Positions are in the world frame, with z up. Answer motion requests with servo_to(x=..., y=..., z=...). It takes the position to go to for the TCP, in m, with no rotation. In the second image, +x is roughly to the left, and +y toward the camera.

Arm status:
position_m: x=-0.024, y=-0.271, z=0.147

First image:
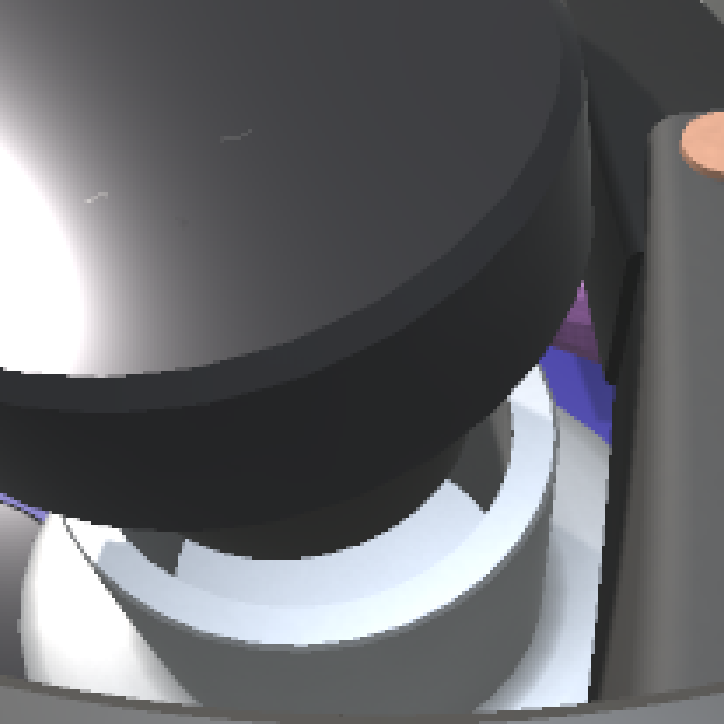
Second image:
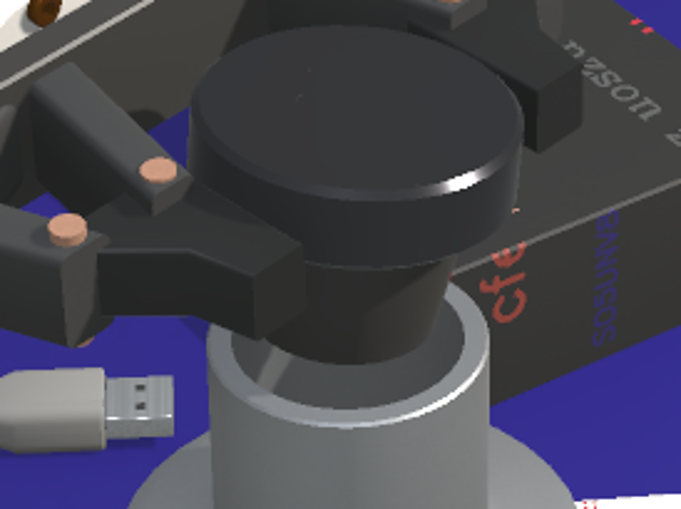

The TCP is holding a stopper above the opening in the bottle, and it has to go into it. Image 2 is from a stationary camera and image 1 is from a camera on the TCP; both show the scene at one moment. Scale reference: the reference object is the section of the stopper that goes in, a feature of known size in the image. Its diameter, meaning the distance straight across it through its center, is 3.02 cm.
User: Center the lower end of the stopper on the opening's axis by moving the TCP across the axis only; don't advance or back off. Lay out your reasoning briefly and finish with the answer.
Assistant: Now at x=-0.024, y=-0.271, z=0.147
Move by x=-0.001, y=0.001, z=0.000
x: -0.024 - 0.001 = -0.025
y: -0.271 + 0.001 = -0.270
z: 0.147 + 0.000 = 0.147
So: servo_to(x=-0.025, y=-0.270, z=0.147)

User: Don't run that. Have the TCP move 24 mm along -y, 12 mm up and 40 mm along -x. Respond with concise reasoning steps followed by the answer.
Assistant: Now at x=-0.024, y=-0.271, z=0.147
Move by x=-0.040, y=-0.024, z=0.012
x: -0.024 - 0.040 = -0.064
y: -0.271 - 0.024 = -0.295
z: 0.147 + 0.012 = 0.159
So: servo_to(x=-0.064, y=-0.295, z=0.159)
